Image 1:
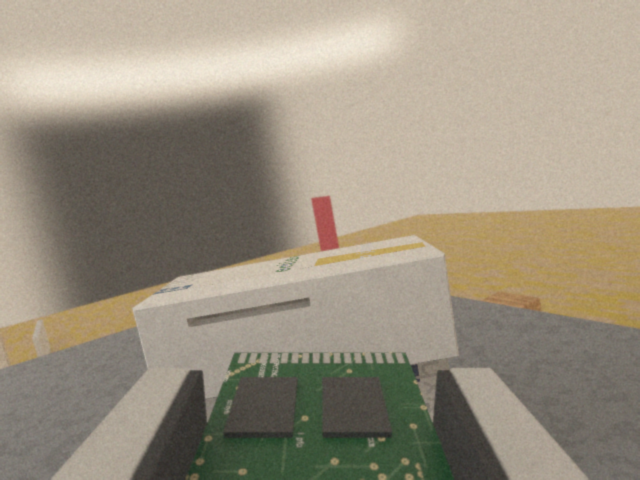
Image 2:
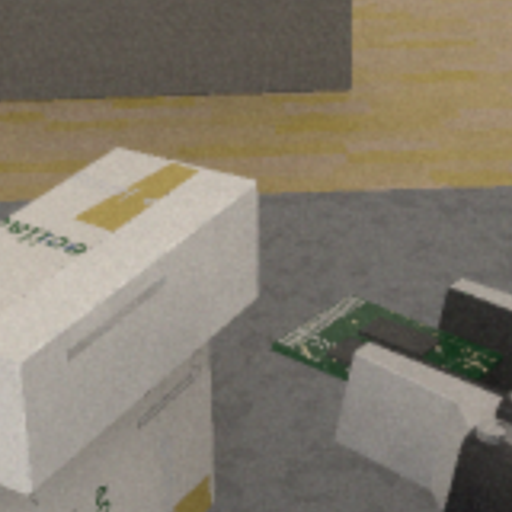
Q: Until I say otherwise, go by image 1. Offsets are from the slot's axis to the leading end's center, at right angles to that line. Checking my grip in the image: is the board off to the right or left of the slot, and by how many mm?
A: Right, 18.5 mm
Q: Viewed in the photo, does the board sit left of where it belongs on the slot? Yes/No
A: No
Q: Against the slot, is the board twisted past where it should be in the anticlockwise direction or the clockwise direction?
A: clockwise
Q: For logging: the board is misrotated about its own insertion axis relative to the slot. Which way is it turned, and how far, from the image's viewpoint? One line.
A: clockwise 10 degrees
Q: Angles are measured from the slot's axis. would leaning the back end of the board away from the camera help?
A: no
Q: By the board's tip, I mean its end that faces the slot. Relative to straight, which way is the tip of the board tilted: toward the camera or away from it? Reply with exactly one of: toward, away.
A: toward
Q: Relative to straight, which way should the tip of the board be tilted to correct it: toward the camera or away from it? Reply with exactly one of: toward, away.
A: away
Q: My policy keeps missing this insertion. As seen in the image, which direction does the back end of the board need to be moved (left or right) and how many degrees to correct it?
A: Left, 2 degrees
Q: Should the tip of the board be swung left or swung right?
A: It should be swung right.
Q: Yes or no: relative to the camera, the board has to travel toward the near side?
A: No
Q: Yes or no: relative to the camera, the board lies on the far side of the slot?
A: No
